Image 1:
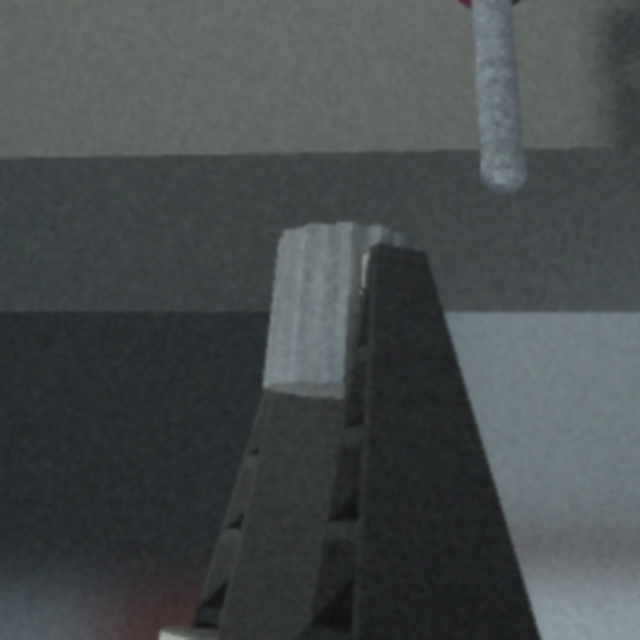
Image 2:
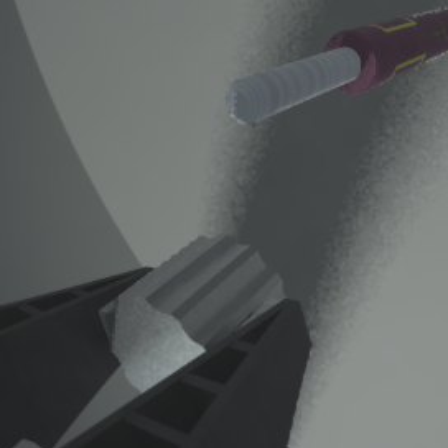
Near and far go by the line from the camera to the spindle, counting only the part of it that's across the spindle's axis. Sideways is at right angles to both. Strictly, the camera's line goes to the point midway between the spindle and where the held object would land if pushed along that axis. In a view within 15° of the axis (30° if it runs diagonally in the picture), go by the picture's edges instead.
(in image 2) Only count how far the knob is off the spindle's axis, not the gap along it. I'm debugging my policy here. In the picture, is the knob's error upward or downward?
Downward

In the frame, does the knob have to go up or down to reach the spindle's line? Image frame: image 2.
It has to go up in the frame.

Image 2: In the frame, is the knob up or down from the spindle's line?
It's down from the line in the frame.

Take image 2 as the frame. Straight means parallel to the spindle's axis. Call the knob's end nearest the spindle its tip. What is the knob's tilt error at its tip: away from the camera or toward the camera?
The tip is off by 3° away from the camera.
